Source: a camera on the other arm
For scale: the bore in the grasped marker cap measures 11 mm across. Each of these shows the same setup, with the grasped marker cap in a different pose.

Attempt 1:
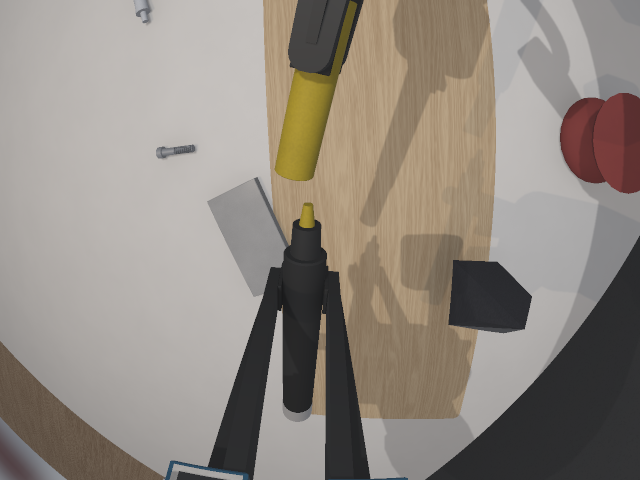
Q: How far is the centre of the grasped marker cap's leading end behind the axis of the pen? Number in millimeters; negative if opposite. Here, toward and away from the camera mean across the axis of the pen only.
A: +6.0

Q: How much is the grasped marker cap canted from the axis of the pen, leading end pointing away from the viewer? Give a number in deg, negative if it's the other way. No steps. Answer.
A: +3
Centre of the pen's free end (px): (308, 204)
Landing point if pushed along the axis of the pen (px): (293, 196)
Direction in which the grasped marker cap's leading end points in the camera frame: [-0.22, 0.82, 0.52]

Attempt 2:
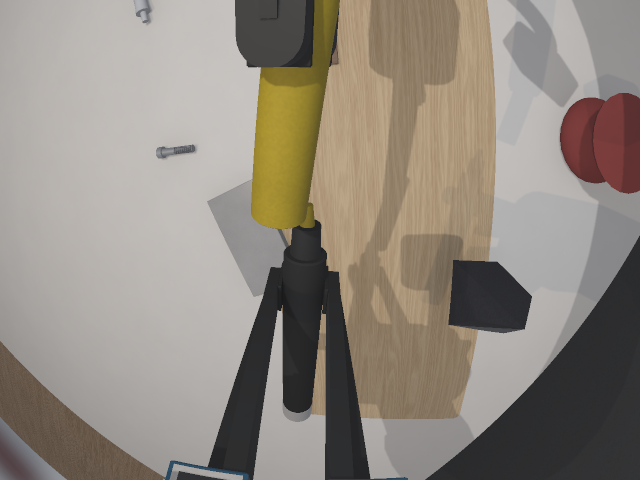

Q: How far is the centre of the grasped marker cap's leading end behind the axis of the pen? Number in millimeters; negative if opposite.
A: -28.4

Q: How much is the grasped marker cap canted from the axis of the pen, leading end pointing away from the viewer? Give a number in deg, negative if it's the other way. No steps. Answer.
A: +6
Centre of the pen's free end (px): (308, 204)
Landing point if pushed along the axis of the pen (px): (278, 250)
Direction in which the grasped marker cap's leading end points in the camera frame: [-0.14, 0.81, 0.57]

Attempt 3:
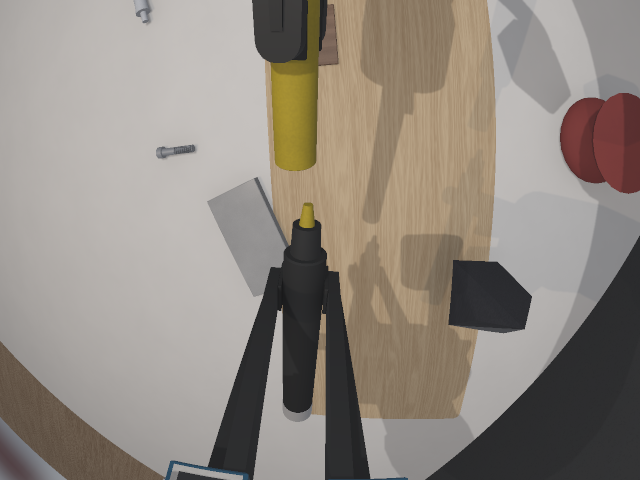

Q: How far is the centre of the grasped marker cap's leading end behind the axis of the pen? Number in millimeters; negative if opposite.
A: +3.0

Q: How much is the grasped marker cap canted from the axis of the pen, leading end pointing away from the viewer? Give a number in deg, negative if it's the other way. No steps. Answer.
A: +11
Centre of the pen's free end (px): (308, 204)
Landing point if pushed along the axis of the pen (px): (293, 199)
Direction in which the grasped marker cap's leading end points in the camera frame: [-0.02, 0.75, 0.66]

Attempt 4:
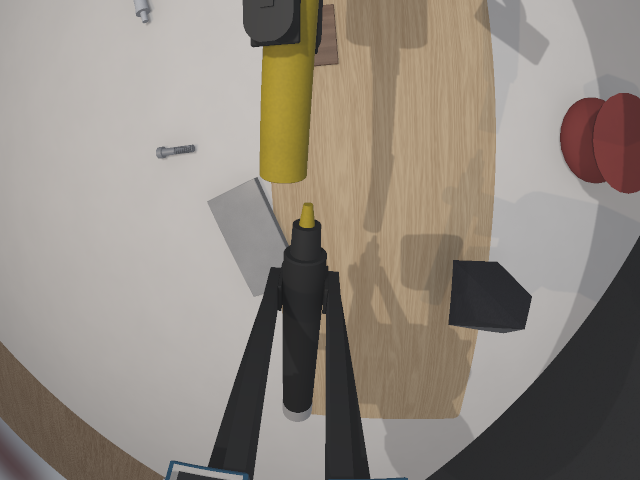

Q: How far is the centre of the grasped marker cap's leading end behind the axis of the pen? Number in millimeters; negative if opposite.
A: -10.9

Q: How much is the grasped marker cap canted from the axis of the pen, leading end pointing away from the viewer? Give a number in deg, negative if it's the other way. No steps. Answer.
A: 0
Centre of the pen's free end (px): (308, 204)
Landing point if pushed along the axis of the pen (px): (282, 218)
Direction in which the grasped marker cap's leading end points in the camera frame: [-0.07, 0.87, 0.50]

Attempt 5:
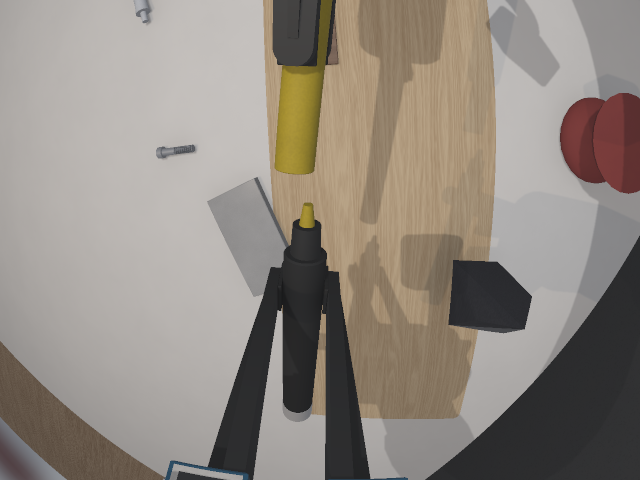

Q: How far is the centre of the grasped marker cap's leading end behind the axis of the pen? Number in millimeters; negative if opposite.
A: +5.8

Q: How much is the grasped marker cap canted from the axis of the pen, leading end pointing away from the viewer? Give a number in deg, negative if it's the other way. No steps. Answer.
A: -4
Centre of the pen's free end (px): (308, 204)
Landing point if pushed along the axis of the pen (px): (293, 196)
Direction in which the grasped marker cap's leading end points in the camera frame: [-0.10, 0.90, 0.43]

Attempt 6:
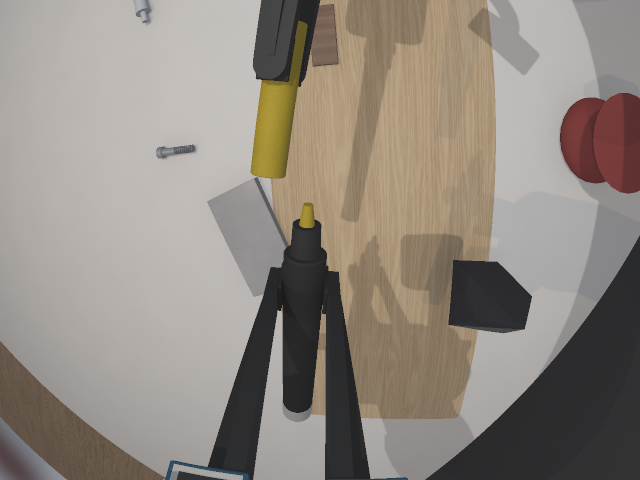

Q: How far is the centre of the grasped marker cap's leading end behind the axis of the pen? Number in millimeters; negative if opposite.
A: +19.2

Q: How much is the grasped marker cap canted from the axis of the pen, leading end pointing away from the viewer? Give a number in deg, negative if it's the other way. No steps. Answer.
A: -9
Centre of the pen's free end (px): (308, 204)
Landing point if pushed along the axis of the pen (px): (267, 181)
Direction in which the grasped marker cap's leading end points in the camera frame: [-0.15, 0.93, 0.34]

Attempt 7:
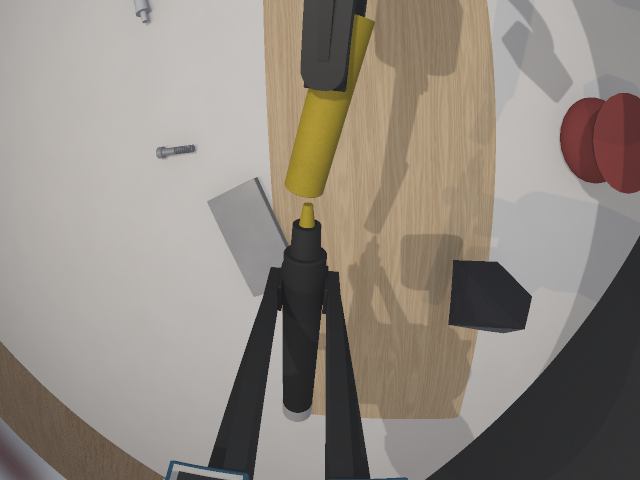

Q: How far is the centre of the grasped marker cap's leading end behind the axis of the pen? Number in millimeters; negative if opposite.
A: +4.0

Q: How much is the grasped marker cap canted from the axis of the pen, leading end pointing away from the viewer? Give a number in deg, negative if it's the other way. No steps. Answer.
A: +3
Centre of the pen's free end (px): (308, 204)
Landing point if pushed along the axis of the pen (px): (303, 199)
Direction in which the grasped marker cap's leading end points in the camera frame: [-0.26, 0.81, 0.53]

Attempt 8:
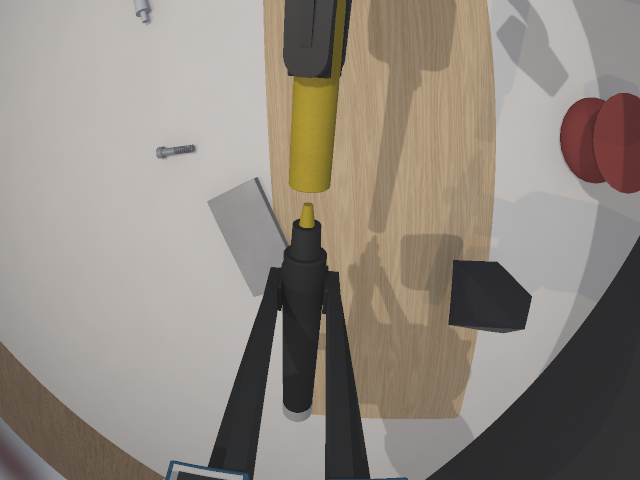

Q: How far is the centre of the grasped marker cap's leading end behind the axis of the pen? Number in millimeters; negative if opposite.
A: 0.0

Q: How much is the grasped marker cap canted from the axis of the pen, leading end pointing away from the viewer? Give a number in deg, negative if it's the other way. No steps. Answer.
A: 0
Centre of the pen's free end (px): (308, 204)
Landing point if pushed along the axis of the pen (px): (308, 204)
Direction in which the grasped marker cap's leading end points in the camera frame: [-0.07, 0.87, 0.50]
